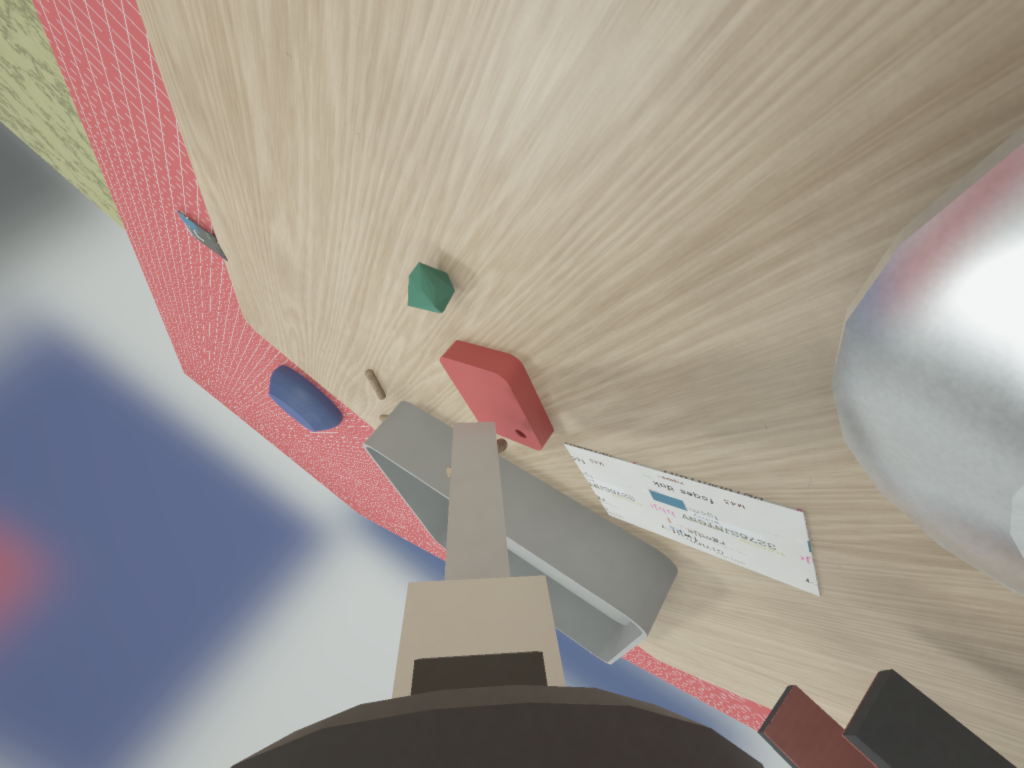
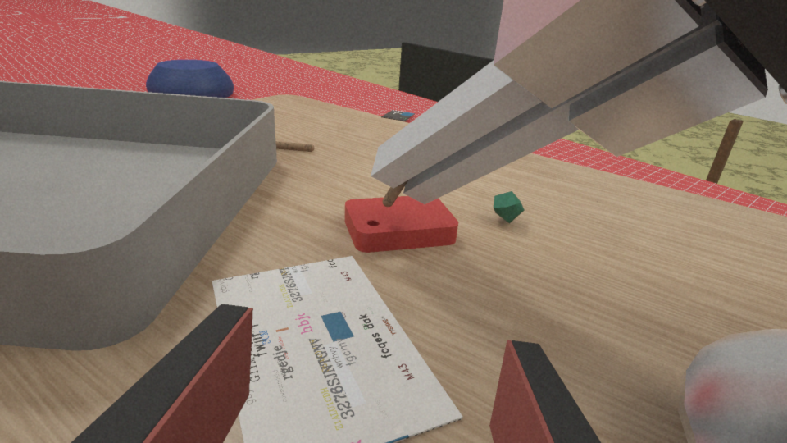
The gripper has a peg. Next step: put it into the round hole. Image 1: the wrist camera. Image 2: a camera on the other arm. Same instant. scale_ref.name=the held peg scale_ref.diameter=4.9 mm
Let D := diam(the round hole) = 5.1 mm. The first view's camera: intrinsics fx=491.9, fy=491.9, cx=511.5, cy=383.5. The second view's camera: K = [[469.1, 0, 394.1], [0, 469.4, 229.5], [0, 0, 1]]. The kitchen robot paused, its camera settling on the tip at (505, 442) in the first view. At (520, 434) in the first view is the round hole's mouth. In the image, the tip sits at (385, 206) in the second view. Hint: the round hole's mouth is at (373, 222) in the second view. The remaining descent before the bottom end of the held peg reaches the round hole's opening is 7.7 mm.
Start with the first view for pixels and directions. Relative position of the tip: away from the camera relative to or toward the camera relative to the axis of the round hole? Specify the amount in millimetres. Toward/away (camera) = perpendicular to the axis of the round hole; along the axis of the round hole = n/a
Toward, 3.8 mm
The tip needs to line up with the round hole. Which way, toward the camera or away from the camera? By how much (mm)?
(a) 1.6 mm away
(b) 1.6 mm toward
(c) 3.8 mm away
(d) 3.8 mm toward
c
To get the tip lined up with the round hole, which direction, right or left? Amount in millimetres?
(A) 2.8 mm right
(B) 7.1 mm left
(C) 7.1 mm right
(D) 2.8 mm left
A
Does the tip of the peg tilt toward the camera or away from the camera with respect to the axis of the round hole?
Away
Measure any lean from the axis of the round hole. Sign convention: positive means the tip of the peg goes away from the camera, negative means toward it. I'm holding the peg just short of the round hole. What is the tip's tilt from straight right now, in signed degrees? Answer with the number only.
24
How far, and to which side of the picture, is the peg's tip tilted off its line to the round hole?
18° to the right
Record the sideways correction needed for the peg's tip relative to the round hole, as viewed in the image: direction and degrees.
Left, 18°
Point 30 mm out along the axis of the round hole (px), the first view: (475, 496)
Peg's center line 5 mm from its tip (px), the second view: (391, 196)
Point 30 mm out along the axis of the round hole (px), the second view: (376, 155)
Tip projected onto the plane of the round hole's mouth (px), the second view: (384, 222)
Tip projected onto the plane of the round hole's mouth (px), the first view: (516, 427)
